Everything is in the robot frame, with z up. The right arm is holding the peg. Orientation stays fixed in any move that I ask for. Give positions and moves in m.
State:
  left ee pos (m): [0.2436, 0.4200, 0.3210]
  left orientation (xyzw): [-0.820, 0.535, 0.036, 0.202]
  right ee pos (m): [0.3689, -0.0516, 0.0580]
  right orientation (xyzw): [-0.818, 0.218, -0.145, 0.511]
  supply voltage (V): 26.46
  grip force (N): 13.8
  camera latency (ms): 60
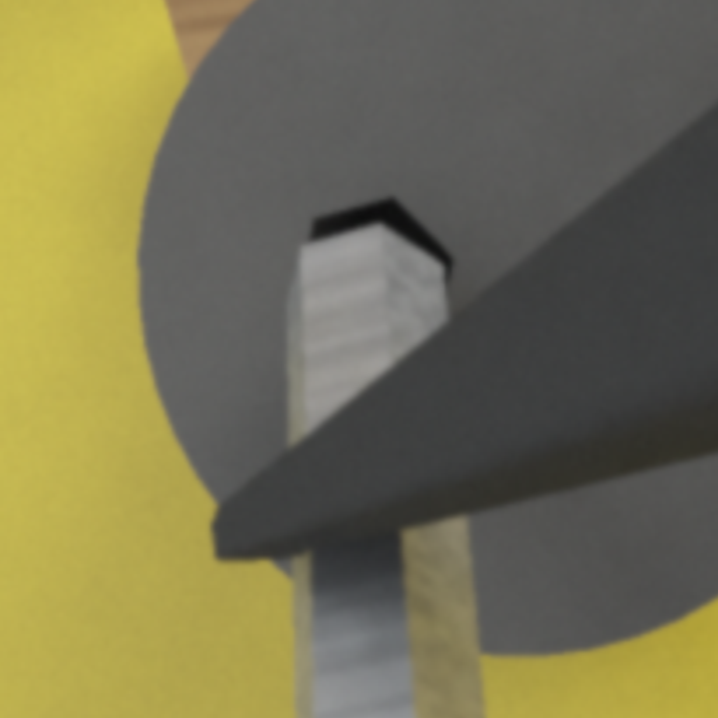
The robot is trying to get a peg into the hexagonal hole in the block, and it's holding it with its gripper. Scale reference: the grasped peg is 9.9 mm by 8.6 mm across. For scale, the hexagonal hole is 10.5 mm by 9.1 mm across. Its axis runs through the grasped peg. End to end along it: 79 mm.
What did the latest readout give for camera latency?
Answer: 60 ms
